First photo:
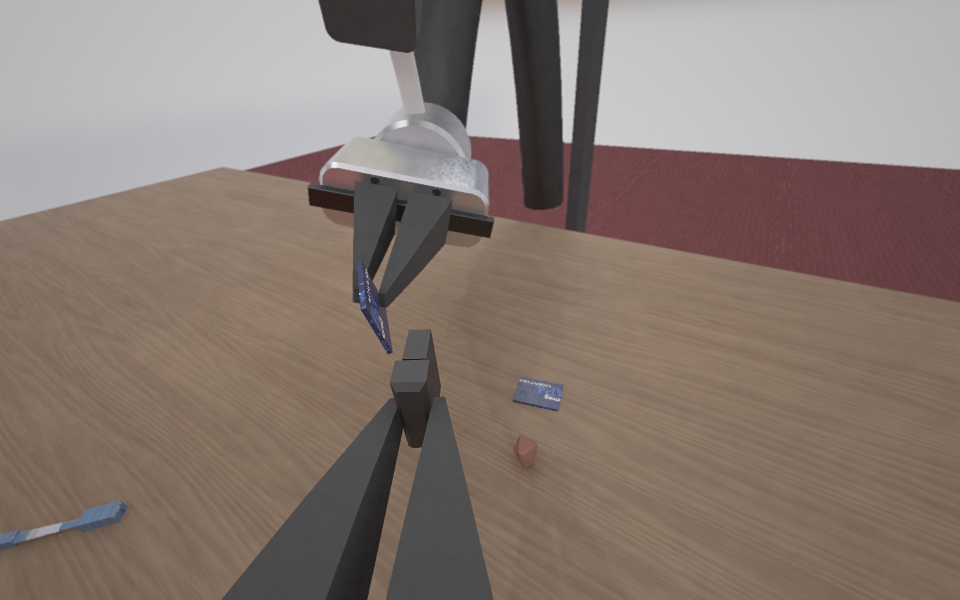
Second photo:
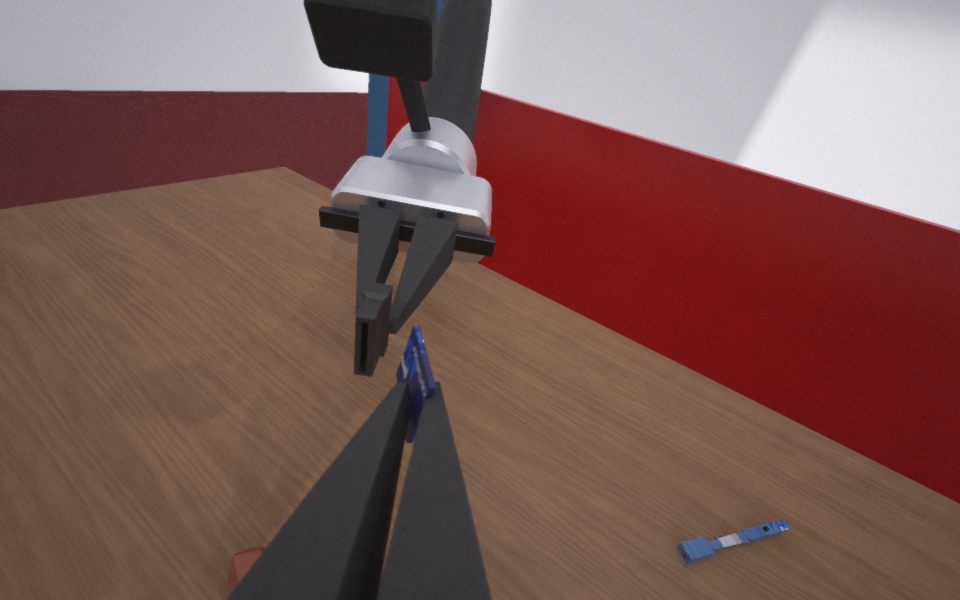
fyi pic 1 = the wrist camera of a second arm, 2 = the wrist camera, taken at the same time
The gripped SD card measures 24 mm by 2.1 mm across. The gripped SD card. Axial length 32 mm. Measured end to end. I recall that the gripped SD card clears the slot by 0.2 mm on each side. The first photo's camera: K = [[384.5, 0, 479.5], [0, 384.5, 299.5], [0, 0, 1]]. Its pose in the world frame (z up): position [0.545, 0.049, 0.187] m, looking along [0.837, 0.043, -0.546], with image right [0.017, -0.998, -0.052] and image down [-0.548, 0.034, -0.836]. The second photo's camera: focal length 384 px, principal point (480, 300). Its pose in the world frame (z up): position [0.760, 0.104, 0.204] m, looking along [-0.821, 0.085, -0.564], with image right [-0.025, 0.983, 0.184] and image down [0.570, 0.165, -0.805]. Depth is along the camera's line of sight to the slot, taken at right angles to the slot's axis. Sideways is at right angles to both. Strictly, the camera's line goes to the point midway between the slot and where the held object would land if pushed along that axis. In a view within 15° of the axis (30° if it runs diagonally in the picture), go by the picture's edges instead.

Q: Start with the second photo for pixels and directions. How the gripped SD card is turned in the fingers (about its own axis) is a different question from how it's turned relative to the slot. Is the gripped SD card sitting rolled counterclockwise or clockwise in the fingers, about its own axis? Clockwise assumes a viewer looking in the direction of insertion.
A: Clockwise
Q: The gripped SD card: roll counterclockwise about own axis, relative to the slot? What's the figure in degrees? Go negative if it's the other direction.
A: -11
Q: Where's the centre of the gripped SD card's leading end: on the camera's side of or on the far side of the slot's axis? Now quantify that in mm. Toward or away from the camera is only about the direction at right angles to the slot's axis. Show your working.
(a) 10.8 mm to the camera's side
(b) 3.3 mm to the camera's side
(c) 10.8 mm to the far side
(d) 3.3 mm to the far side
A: The second photo: leading end at (407, 350), slot at (363, 348)
The first photo: leading end at (377, 332), slot at (426, 359)
Let g be the gap along the axis, d the offset away from the second photo's camera, and s the offset to the right in the second photo
s ≈ 15.5 mm
In the second photo it looks -4.9 mm out along the axis: 0.65 g + 0.76 d - 0.06 s = -4.9
In the first photo it looks 6.8 mm out along the axis: 0.74 g - 0.61 d - 0.3 s = 6.8
Solving: g = 6.5 mm, d = -10.8 mm
So: a
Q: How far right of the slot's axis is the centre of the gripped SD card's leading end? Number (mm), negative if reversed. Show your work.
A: Leading end at (407, 350), slot at (363, 348)
Gap along the axis ≈ 6.6 mm
Pushed straight in, it lands at (410, 339)
Its miss has a component of 40.7 px right
Scale that way ≈ 2.62 px/mm
Offset = 40.7 / 2.62 = 15.5 mm
So: 15.5
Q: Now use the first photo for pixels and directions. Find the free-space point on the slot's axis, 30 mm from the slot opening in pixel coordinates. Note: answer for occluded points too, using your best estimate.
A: (434, 306)
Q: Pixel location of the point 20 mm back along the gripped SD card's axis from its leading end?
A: (373, 300)
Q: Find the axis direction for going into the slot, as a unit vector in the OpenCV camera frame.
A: [-0.01, 0.62, -0.79]
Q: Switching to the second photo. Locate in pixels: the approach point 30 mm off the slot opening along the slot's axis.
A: (338, 404)
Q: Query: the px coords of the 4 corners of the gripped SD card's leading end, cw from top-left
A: (413, 323), (419, 324), (401, 374), (395, 374)
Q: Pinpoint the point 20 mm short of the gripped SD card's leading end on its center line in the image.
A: (415, 388)
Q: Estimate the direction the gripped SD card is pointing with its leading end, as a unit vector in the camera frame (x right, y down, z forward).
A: [-0.28, -0.53, 0.80]
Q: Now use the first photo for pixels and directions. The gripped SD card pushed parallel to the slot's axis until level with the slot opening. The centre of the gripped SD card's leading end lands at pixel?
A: (373, 345)
